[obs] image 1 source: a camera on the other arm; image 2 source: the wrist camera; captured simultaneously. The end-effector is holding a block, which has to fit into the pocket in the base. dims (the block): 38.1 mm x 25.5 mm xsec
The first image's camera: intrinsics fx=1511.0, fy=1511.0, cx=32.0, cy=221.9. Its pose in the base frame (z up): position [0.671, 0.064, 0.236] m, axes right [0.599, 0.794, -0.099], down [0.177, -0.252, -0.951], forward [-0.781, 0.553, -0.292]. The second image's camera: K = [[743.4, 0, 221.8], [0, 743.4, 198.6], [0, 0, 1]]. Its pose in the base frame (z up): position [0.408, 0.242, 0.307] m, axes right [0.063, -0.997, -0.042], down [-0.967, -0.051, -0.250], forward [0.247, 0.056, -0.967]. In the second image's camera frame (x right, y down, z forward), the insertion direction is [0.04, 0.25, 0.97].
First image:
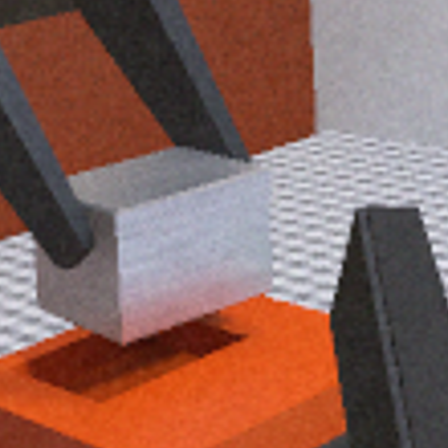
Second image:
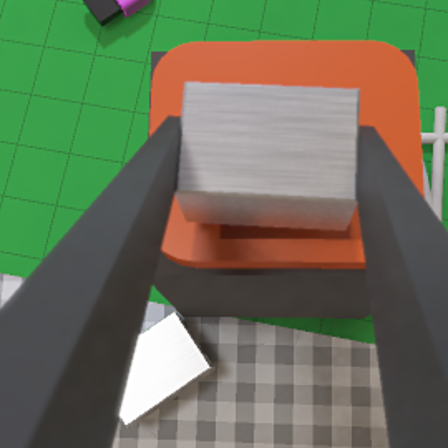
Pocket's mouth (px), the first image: [128, 352]
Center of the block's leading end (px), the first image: [155, 302]
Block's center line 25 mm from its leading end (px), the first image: [150, 179]
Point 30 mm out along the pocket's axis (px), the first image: [116, 204]
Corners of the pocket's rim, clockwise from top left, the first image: [7, 368], [153, 308], [248, 336], [100, 403]
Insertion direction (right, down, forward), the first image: [0.10, 0.95, 0.29]
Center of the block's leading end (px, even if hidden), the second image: [268, 176]
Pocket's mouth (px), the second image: [297, 188]
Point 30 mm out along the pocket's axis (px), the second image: [305, 151]
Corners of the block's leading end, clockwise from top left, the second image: [197, 126], [345, 133], [342, 228], [189, 220]
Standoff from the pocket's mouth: 8.2 mm
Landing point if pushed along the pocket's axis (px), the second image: [267, 185]
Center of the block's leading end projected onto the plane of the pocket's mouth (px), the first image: [159, 341]
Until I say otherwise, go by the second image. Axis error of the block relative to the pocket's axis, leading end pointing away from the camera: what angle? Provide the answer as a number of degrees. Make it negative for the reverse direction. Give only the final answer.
-1.5
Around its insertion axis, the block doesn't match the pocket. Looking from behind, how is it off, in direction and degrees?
Clockwise by 3.2°
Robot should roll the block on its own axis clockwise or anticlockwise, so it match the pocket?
anticlockwise
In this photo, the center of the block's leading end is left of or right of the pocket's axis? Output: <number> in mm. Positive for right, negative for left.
-7.5
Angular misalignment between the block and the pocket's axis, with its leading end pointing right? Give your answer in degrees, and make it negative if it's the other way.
+1.2
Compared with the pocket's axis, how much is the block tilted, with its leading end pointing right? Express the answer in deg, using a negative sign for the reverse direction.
+1.2
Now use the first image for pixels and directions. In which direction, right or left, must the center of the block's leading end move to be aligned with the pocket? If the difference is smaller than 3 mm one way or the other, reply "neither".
Left
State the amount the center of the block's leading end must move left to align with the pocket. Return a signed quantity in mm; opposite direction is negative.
+6.0
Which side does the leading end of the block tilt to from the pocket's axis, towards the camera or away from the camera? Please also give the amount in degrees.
Away, 0.6°
